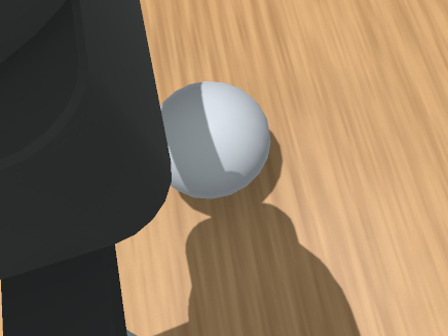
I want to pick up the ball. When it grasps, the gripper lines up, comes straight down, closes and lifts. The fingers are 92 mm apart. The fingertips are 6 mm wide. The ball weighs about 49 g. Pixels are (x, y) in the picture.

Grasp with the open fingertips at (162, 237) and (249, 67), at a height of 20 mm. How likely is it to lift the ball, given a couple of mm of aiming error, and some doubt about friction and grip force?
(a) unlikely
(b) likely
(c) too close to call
b
